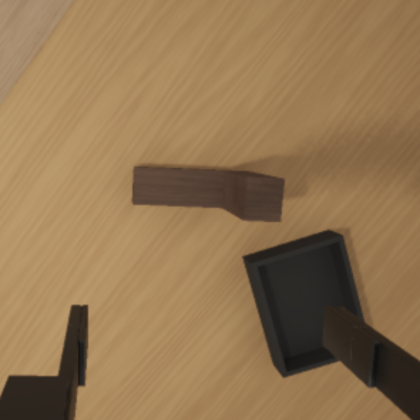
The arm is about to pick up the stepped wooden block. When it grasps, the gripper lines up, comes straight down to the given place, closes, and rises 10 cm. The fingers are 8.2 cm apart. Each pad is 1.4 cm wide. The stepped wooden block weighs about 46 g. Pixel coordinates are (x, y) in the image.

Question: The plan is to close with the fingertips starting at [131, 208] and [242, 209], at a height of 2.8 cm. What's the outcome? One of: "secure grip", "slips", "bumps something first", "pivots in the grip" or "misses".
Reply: bumps something first
